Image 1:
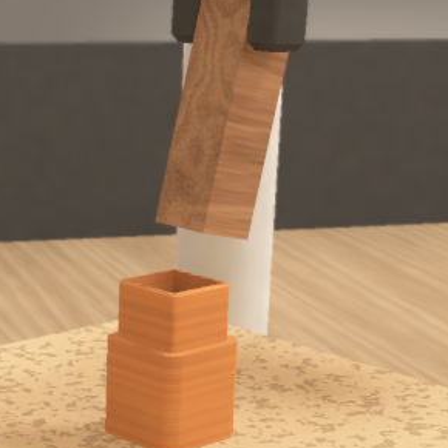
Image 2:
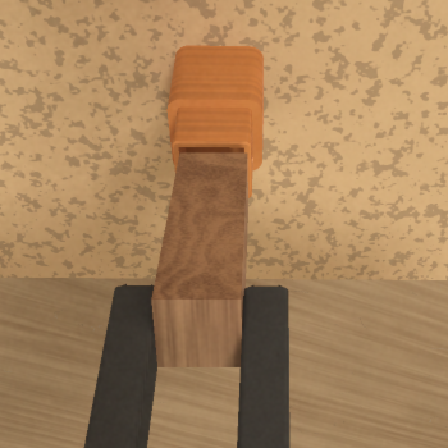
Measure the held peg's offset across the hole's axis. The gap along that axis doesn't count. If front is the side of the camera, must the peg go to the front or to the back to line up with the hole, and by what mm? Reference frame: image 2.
To the back, 6 mm.

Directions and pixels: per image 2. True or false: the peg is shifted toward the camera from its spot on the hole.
True

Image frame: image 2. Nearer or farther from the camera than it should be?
nearer

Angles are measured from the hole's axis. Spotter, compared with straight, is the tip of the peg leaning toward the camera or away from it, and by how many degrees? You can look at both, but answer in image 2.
Away from the camera, 13.2°

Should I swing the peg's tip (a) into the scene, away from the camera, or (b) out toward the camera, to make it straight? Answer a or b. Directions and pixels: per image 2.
b

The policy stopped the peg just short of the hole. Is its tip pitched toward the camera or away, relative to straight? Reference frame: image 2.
Its tip is pitched away from the camera.
